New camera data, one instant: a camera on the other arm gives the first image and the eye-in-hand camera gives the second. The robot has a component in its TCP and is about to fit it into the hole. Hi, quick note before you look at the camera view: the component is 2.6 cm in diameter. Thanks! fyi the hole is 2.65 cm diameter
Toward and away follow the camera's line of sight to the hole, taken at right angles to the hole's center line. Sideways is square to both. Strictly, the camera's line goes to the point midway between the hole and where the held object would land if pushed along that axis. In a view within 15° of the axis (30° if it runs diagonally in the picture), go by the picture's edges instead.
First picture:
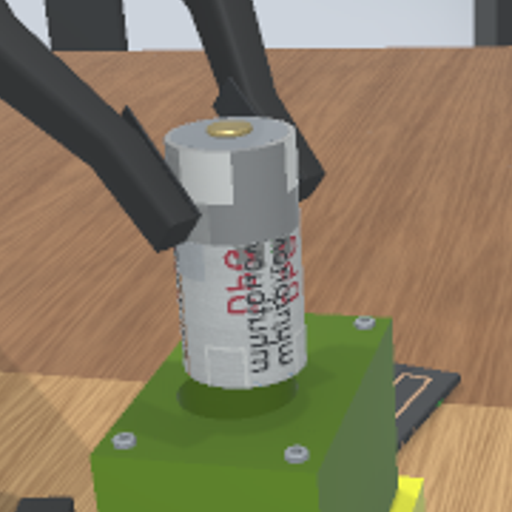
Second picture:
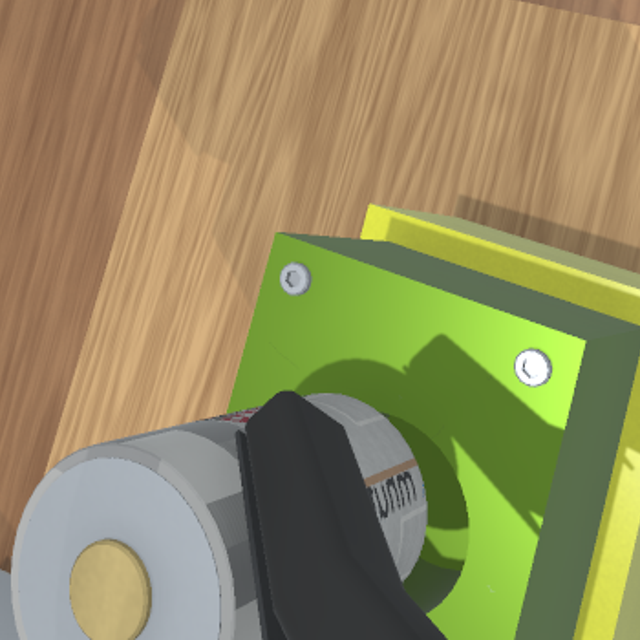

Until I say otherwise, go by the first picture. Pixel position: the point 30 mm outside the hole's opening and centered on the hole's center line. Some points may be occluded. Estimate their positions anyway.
(225, 261)

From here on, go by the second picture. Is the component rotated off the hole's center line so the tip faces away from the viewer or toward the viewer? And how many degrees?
1 degree toward

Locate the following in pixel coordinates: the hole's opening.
(374, 514)

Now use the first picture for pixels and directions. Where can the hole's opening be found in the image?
(237, 390)

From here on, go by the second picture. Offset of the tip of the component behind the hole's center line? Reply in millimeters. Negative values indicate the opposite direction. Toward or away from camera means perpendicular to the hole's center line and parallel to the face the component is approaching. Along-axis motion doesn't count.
+0.8

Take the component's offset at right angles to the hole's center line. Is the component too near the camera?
No

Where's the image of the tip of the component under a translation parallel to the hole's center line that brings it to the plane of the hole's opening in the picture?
(357, 487)

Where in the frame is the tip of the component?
(334, 496)

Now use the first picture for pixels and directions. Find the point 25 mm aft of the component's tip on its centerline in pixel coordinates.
(237, 251)

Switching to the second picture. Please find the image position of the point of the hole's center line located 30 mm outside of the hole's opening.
(276, 561)

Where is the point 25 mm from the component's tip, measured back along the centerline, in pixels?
(242, 535)

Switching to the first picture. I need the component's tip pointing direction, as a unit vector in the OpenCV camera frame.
[0.05, 0.91, 0.41]

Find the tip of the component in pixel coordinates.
(245, 362)

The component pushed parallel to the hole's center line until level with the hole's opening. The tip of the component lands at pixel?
(248, 396)

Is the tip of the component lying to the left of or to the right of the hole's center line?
right

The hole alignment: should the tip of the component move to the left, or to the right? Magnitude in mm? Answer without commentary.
2.3 mm left
